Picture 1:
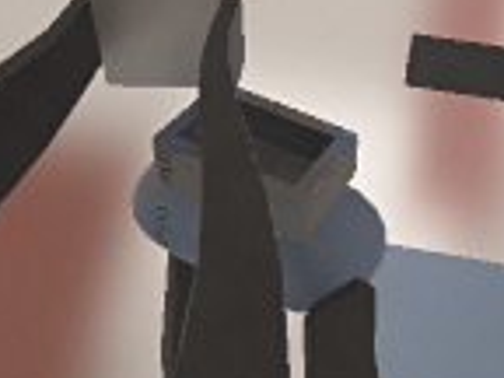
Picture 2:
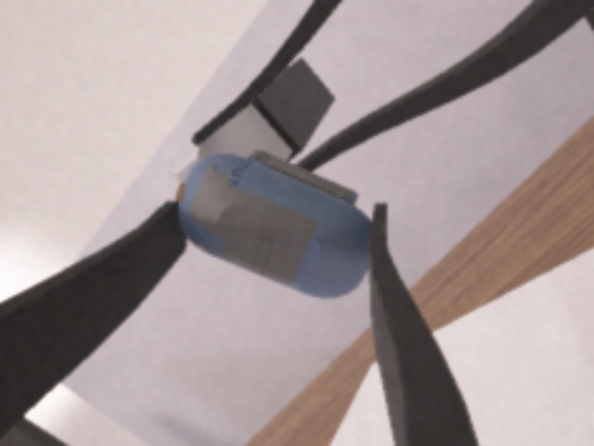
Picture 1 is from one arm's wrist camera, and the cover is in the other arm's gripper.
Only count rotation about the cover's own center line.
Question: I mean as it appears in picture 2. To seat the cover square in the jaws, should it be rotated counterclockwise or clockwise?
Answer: Counterclockwise

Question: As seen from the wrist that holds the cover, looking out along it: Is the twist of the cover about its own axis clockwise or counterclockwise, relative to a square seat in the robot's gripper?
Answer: Clockwise

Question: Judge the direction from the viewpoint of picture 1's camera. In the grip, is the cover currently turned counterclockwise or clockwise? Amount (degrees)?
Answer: Counterclockwise, 24°

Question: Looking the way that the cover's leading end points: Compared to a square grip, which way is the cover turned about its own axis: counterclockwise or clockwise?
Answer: Clockwise
